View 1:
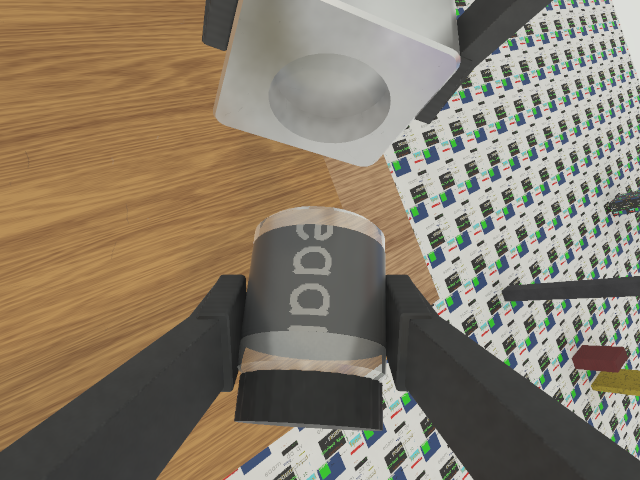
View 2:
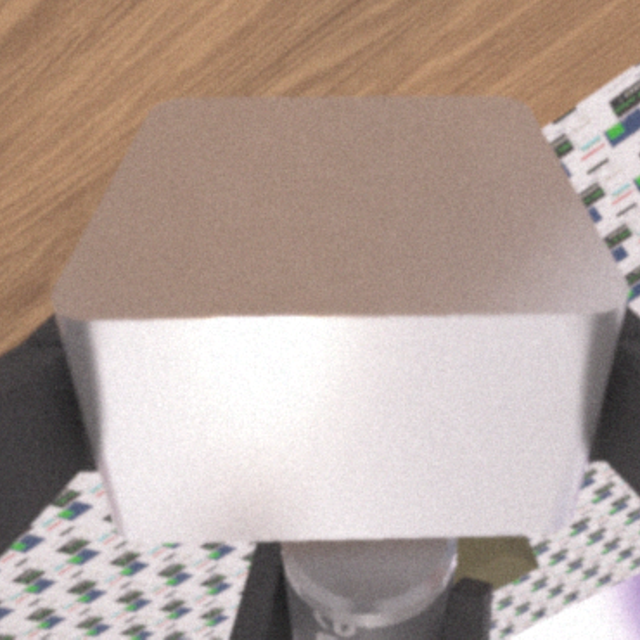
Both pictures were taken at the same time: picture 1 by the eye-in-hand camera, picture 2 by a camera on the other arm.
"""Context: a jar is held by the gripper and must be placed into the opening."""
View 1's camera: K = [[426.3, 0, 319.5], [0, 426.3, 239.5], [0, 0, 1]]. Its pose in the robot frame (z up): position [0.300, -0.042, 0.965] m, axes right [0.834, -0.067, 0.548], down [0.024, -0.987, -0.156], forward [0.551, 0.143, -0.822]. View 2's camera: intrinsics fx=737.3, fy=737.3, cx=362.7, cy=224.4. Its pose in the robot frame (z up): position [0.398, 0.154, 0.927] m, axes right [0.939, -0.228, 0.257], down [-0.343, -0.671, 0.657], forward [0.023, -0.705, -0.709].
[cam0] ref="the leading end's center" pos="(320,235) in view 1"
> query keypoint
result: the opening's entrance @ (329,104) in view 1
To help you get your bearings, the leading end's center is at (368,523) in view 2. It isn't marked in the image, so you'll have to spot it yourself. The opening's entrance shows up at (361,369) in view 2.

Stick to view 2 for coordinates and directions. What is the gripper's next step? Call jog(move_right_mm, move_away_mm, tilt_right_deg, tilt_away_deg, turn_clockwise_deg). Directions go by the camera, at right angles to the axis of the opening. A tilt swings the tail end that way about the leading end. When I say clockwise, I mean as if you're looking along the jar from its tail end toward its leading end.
jog(-1.9, -3.8, -1, -1, 0)

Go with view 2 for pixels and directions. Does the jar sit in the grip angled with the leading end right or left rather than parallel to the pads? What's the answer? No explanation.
right
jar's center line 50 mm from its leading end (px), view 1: (310,393)
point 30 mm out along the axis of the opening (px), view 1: (323,168)
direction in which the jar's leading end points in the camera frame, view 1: [0.06, -0.90, 0.42]
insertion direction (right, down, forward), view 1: [0.08, -0.90, 0.44]
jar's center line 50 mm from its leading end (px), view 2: (371,635)
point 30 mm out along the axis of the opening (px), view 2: (360,470)
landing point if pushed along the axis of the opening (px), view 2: (371,356)
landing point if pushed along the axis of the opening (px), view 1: (330,112)
